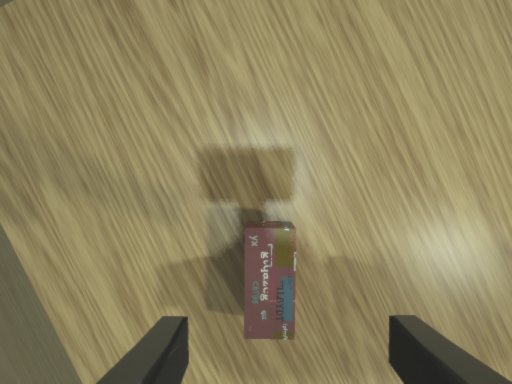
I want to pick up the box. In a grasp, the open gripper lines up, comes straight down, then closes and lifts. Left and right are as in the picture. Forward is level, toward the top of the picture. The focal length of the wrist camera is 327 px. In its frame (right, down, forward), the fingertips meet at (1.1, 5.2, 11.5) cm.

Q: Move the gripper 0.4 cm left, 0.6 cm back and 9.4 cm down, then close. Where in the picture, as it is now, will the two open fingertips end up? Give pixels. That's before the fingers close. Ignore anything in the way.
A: (214, 275) and (323, 274)

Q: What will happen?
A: It's held firmly, and lifts cleanly.

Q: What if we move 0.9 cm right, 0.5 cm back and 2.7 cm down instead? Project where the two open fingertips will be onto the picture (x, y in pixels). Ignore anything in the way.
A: (221, 319) and (383, 318)

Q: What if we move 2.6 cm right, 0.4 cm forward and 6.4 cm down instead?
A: (261, 274) and (390, 273)

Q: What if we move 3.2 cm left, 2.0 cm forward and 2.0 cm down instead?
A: (120, 266) and (290, 265)

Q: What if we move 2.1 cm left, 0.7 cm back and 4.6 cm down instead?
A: (167, 306) and (309, 306)

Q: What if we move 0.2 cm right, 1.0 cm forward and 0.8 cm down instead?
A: (197, 303) and (385, 302)

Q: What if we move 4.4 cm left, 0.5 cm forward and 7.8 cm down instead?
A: (143, 265) and (261, 264)
